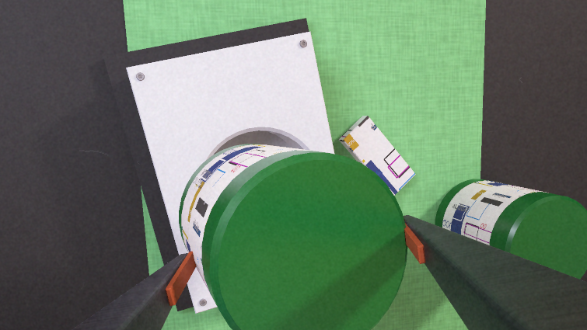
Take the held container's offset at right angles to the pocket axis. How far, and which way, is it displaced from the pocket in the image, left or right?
14.4 mm left
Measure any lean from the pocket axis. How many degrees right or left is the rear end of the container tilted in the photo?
5° right.
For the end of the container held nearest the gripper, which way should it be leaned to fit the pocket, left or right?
left
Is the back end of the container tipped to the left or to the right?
right
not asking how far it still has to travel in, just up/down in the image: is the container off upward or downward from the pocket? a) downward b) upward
a
